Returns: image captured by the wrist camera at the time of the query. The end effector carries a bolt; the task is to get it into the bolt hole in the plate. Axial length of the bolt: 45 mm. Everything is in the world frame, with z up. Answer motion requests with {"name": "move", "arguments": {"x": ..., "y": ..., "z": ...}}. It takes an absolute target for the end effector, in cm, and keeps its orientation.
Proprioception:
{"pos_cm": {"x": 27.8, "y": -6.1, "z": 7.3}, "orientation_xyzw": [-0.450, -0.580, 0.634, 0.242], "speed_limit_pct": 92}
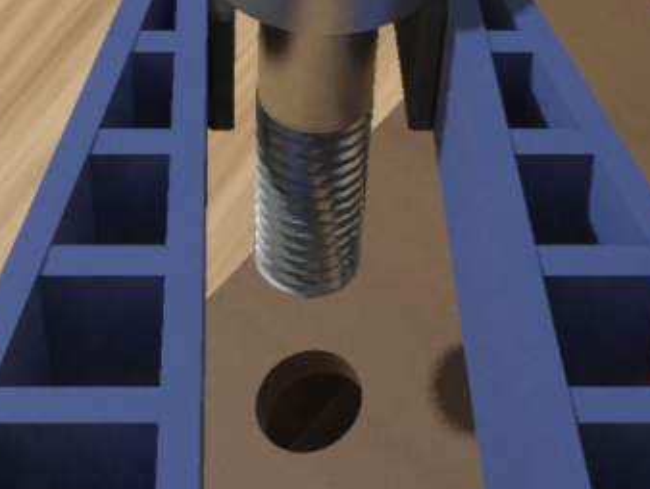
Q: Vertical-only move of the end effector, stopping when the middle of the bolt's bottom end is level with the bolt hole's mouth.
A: {"name": "move", "arguments": {"x": 27.8, "y": -6.1, "z": 5.3}}

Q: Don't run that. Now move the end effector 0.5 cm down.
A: {"name": "move", "arguments": {"x": 27.8, "y": -6.1, "z": 6.8}}
